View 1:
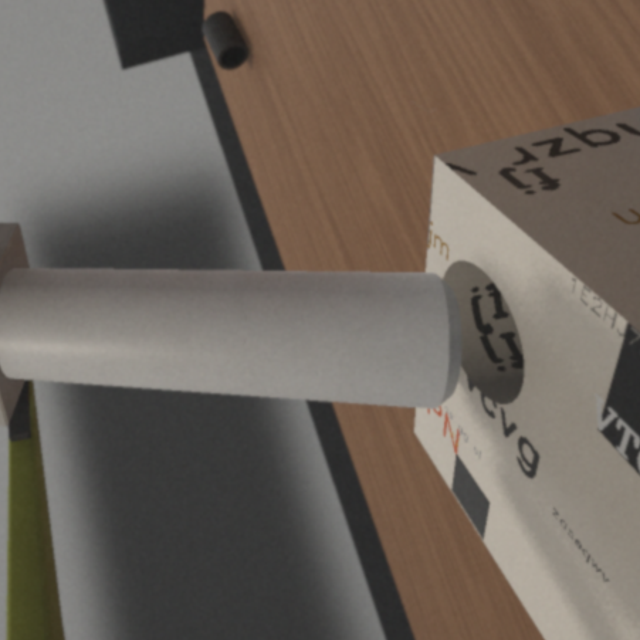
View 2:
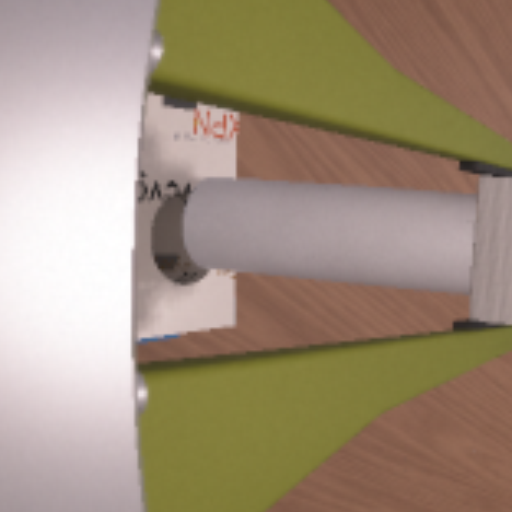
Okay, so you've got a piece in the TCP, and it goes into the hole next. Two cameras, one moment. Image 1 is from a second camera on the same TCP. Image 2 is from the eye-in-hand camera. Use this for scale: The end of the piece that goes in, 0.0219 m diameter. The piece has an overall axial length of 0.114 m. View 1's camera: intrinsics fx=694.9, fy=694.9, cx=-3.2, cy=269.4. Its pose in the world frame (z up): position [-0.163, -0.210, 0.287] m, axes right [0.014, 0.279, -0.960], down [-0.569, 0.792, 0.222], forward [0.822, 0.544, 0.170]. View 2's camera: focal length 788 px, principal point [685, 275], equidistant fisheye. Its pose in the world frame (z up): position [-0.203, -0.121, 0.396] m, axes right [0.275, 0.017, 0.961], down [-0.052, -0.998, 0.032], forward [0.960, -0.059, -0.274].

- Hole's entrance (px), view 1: [478, 331]
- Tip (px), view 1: [447, 340]
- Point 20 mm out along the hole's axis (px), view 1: [343, 357]
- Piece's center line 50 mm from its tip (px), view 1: [135, 327]
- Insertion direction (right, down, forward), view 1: [0.96, -0.22, -0.17]
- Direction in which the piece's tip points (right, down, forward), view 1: [0.93, 0.01, -0.36]
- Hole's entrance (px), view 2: [186, 238]
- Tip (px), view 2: [202, 222]
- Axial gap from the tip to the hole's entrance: 2.8 mm
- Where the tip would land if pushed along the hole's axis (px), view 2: [195, 222]
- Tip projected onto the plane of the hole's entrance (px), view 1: [466, 337]
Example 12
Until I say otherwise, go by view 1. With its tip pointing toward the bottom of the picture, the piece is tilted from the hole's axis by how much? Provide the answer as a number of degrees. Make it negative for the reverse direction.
15
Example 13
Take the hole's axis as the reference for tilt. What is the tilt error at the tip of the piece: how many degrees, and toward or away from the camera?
9° toward the camera
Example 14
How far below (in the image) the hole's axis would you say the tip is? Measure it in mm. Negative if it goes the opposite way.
0.5
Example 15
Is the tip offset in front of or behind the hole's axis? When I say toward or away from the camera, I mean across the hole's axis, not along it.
Behind
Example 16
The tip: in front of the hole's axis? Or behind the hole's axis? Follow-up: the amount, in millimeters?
Behind, 4.8 mm
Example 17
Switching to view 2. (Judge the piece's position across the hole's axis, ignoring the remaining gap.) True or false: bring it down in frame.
True
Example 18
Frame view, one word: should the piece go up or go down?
down
